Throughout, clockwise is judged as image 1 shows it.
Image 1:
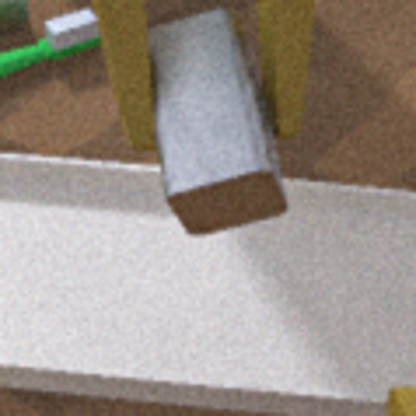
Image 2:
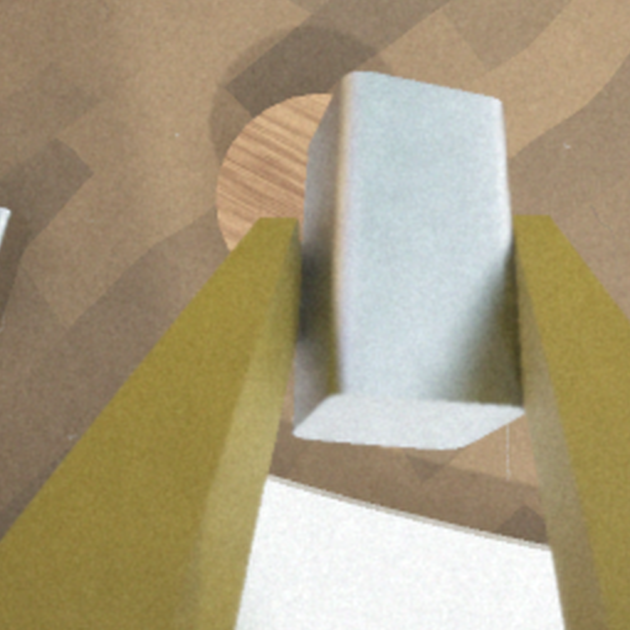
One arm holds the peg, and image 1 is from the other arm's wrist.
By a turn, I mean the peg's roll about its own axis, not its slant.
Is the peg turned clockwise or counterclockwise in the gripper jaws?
Counterclockwise
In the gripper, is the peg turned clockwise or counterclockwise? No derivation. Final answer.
Counterclockwise
